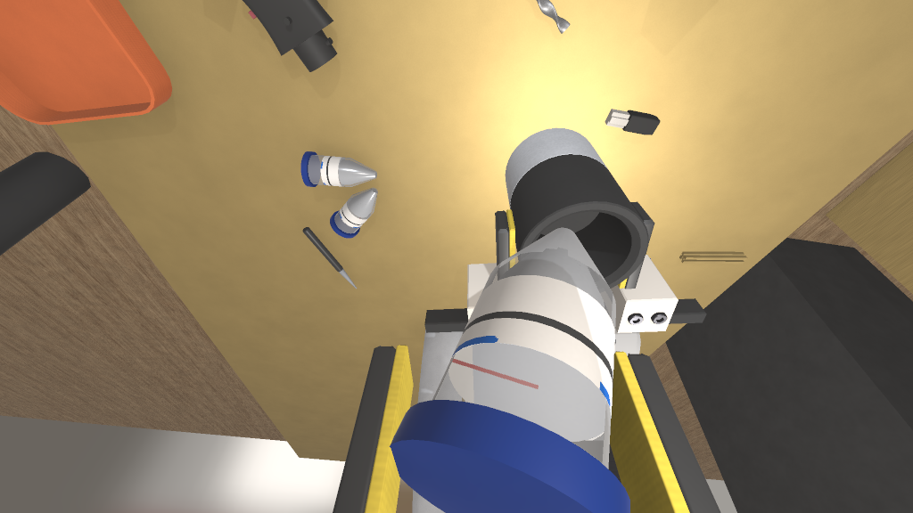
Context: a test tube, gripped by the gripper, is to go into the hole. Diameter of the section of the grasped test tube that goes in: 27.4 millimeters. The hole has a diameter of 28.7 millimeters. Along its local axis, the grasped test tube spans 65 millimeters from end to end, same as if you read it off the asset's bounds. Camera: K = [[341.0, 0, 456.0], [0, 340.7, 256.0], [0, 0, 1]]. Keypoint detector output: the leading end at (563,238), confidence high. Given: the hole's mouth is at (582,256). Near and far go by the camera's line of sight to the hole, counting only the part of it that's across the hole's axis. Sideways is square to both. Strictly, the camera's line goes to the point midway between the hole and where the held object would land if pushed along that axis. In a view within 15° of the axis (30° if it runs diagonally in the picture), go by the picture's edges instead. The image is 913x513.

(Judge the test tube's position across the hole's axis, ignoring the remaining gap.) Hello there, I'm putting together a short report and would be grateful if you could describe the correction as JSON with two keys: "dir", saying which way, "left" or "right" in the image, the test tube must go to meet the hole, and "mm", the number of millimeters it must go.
{"dir": "right", "mm": 3}
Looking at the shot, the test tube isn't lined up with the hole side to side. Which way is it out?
Left
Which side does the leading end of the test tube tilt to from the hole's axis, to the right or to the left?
right
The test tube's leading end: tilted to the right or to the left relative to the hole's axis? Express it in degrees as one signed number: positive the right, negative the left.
17.5
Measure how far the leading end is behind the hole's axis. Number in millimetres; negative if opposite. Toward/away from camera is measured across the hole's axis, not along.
-12
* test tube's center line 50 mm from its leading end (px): (519,409)
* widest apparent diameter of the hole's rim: 103 px
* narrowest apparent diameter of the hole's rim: 71 px
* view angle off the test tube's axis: 35.5°
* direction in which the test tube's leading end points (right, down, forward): [0.37, -0.60, 0.71]
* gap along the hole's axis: 3 mm
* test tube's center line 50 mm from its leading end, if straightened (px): (628,430)
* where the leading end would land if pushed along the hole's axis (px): (560,230)
